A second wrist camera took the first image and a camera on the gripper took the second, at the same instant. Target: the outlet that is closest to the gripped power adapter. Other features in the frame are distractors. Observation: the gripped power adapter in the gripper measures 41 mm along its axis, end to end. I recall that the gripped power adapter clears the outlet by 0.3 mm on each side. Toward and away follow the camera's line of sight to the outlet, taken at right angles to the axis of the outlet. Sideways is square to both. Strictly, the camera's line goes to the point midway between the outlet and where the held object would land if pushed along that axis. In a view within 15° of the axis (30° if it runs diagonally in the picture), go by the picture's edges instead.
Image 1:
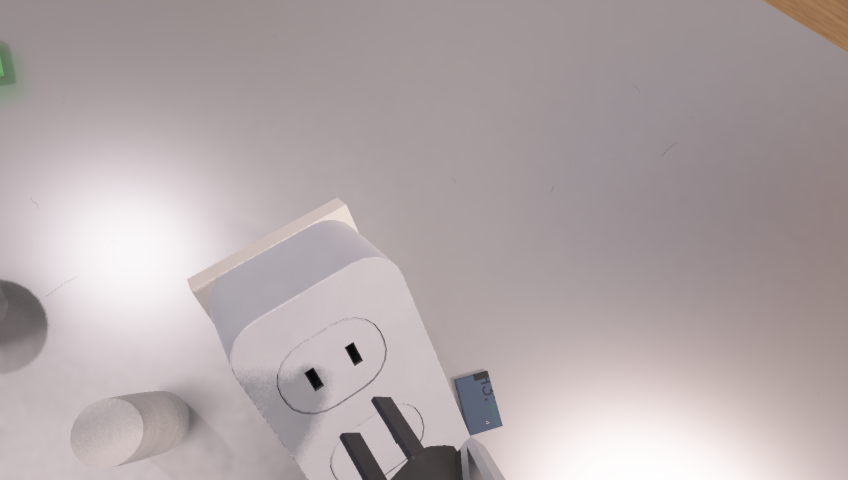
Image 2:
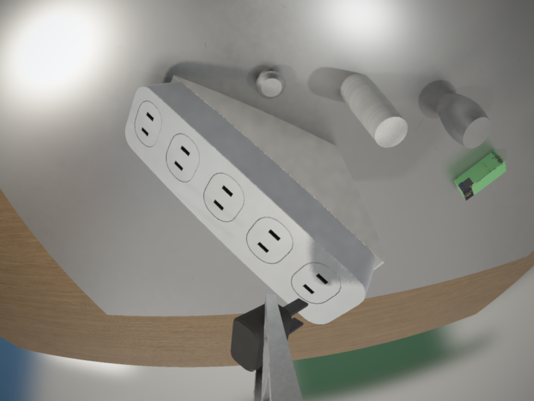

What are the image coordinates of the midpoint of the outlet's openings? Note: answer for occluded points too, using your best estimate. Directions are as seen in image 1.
x=334, y=366
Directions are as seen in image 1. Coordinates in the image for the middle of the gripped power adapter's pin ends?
x=364, y=415
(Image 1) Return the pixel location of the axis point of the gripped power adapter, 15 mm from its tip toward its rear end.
x=395, y=467
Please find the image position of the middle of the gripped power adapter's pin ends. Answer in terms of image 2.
x=301, y=311
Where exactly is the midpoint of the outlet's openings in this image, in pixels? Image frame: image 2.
x=315, y=284
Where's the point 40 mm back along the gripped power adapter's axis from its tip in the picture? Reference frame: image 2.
x=244, y=345
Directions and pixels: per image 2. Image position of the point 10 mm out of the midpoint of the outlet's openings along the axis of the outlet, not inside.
x=308, y=295
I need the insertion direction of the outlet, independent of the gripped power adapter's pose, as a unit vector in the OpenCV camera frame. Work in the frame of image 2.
[0.47, -0.38, 0.80]
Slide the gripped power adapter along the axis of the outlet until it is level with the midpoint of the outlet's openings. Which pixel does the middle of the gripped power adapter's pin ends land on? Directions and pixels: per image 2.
x=316, y=284
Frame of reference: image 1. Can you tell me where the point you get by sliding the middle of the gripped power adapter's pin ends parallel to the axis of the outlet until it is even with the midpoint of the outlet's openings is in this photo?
x=331, y=365
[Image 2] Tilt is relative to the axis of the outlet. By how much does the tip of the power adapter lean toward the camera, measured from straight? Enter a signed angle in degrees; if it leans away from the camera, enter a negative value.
-7.5°
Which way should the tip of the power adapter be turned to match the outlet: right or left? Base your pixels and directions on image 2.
Left
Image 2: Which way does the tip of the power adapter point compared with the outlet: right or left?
Right
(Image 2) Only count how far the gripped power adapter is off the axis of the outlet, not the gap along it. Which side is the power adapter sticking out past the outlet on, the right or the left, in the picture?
right
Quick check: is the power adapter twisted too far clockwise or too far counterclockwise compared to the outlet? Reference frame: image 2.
counterclockwise
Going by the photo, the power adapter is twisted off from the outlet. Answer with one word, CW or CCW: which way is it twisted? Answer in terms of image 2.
CCW
